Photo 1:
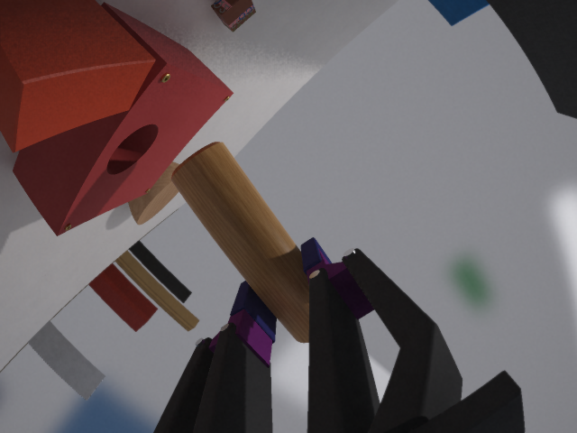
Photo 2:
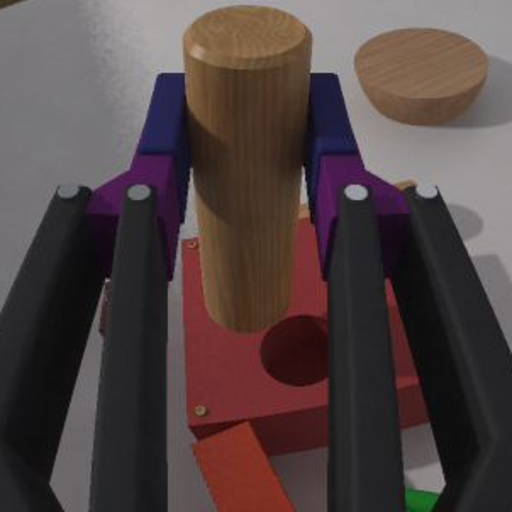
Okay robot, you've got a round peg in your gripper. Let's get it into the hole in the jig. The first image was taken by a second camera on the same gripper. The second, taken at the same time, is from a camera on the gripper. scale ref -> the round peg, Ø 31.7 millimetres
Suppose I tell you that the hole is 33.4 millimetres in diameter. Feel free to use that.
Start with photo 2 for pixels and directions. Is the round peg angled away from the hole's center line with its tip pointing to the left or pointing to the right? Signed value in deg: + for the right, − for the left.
-9

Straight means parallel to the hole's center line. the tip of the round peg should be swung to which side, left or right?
right

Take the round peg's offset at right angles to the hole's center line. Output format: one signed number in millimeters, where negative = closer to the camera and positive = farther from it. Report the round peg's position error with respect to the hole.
12

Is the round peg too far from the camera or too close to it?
Too far from the camera, by 12 mm.

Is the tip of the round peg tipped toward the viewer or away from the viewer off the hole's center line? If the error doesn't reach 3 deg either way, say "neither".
neither
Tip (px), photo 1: x=195, y=158
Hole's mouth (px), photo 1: x=133, y=149
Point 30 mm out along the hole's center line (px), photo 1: x=172, y=192
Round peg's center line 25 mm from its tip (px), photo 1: x=224, y=199
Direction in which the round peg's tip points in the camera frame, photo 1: [-0.57, -0.80, -0.18]
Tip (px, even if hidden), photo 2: x=247, y=300
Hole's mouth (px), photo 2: x=301, y=349
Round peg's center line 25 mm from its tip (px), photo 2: x=247, y=258
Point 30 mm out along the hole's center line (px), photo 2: x=294, y=308
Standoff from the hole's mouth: 25 mm
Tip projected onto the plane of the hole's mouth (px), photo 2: x=257, y=334
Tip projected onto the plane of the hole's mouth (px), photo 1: x=162, y=124

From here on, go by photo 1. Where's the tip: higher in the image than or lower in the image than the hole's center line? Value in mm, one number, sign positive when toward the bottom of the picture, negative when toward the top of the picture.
-20

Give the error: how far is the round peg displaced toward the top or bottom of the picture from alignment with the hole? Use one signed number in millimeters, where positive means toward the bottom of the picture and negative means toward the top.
-20 mm
